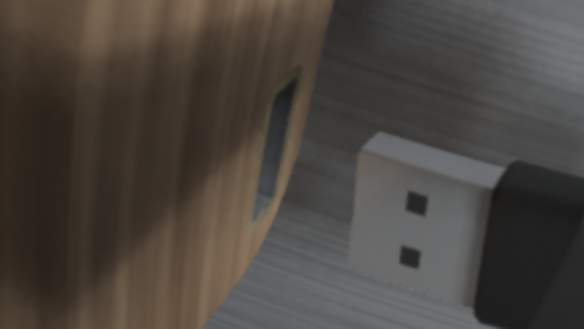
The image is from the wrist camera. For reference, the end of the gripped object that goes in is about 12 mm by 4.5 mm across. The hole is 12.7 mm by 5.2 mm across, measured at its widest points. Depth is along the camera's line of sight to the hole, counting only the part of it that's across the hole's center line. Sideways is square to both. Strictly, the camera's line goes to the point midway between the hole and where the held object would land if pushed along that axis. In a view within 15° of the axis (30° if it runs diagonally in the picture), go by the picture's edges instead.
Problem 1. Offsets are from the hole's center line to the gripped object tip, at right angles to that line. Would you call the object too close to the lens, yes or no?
No

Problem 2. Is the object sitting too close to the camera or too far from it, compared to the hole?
Too far

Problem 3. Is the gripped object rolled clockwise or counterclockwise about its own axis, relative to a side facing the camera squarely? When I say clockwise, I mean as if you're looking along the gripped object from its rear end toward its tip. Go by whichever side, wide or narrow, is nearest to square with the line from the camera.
Counterclockwise

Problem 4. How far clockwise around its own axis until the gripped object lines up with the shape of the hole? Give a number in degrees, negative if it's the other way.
-1

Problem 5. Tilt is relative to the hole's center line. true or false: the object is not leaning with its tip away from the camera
false

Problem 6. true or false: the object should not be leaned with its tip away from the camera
true

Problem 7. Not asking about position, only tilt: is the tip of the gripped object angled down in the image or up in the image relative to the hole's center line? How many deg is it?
3° down

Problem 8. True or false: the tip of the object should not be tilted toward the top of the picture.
False
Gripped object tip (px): (361, 200)
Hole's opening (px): (272, 150)
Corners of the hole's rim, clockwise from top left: (273, 96), (297, 75), (273, 197), (250, 224)
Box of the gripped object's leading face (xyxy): [345, 129, 378, 269]
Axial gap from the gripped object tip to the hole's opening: 8.4 mm
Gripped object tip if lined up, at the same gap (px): (361, 186)
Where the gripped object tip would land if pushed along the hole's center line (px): (274, 165)
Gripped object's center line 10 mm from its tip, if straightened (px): (469, 240)
